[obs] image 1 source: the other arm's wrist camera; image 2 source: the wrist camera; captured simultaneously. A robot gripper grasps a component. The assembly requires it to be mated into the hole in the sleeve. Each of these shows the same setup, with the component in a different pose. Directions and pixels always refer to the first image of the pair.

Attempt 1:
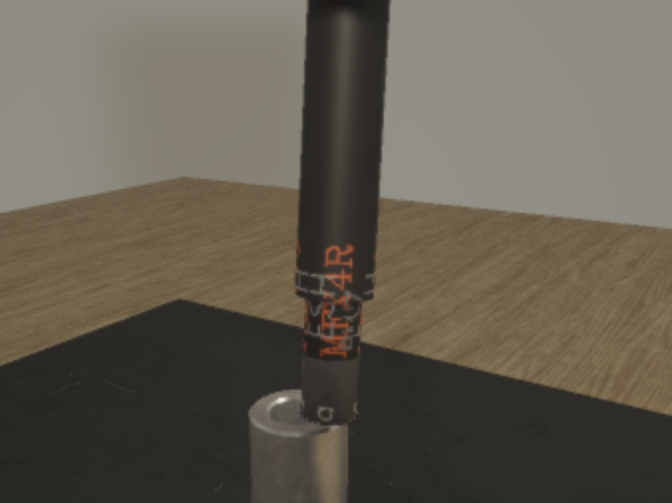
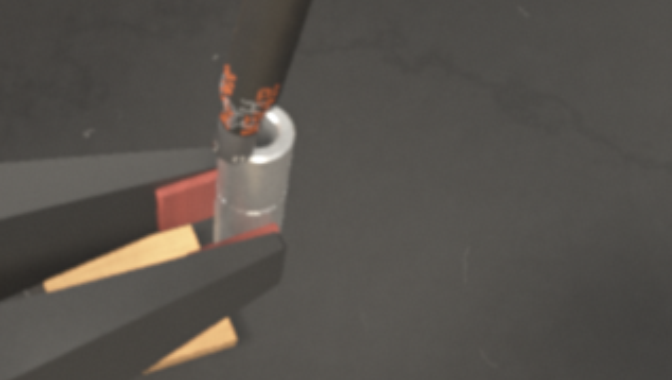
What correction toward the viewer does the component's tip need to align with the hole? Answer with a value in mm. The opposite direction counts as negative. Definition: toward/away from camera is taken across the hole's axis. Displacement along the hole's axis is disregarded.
-6.1

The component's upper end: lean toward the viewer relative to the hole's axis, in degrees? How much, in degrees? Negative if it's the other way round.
-6.8

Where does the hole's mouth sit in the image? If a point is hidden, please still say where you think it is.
(298, 409)

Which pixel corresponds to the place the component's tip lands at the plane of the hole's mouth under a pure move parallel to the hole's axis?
(328, 431)

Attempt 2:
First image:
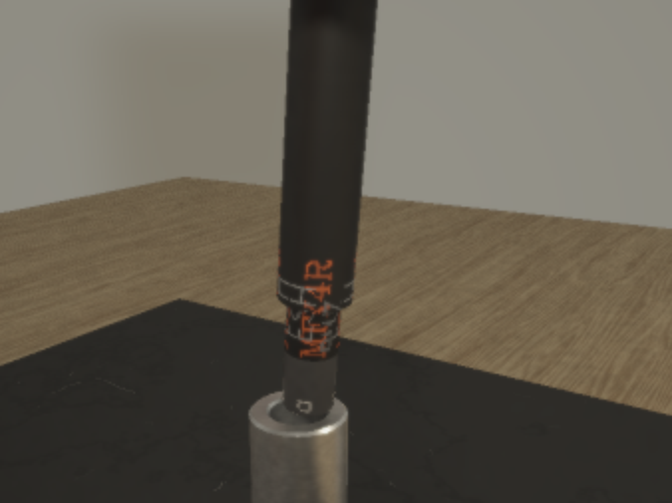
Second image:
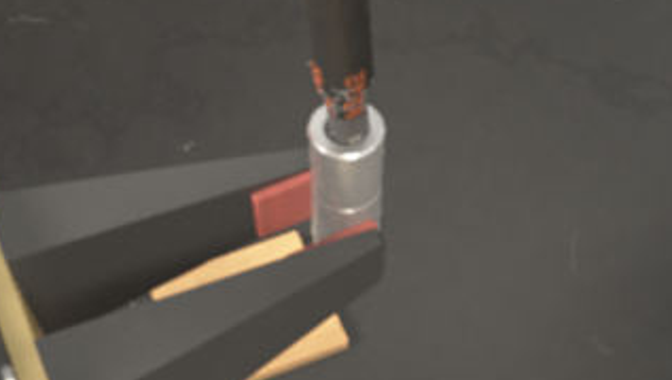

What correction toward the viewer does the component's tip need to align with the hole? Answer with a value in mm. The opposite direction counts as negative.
-0.1

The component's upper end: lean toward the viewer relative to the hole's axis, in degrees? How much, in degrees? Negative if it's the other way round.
+5.6

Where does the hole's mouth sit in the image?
(298, 409)

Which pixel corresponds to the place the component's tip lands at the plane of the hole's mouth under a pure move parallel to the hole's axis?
(307, 409)
